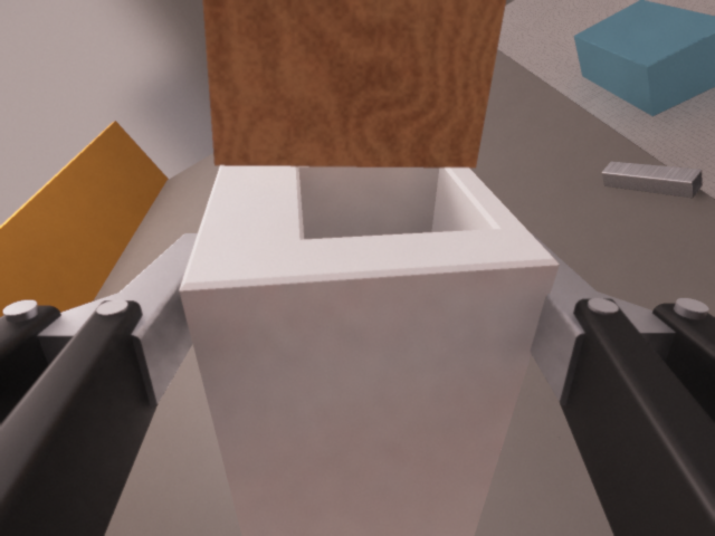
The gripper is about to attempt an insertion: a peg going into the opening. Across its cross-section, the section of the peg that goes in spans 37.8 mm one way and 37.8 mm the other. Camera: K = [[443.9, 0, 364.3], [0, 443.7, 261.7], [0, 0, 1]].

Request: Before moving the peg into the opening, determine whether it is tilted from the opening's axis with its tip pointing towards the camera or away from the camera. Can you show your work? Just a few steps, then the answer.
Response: If it were straight, the peg would be seen about 72° from end-on
It's seen about 80° from end-on
Its back end leans 80 - 72 = 8° away from the camera, so its tip points towards the camera
=> Towards
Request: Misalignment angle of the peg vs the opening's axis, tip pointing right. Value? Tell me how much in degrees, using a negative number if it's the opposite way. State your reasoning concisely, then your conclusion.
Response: Tip at [329, 141]
10 mm back along its center line: [331, 80]
If it were straight, that would be at [327, 81]
The difference has a component of 3.1 px right
At about 6.01 px/mm, that's 3.1 / 6.01 = 0.5 mm
Its back end leans asin(0.5 / 10) = 3° that way, so its tip points left
=> -3
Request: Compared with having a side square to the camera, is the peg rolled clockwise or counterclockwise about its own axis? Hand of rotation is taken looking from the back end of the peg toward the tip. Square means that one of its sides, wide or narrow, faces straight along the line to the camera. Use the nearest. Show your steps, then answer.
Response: Across its tip, its midline runs from [217, 138] to [427, 143]
Square to the camera, that would run from [219, 134] to [433, 147]
So it's rolled about 12° counterclockwise
=> Counterclockwise
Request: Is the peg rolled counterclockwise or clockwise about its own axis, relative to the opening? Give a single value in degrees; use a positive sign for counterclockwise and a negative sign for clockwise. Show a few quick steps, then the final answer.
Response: Across its tip, its midline runs from [217, 138] to [427, 143]
Matched to the opening, that would run from [218, 136] to [431, 146]
So it's rolled about 7° counterclockwise
=> +7
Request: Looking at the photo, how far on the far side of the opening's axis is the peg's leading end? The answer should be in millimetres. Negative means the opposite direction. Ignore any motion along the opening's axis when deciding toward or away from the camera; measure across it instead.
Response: -18.7
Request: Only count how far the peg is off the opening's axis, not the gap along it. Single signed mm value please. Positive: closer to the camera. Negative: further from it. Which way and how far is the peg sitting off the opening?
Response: 18.7
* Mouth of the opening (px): [384, 191]
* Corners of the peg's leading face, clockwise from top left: [218, 121], [394, 127], [476, 168], [214, 166]
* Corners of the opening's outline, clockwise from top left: [298, 164], [440, 160], [495, 227], [304, 237]
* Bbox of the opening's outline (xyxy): [298, 160, 495, 237]
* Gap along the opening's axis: 17.8 mm
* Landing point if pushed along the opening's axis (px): [331, 229]
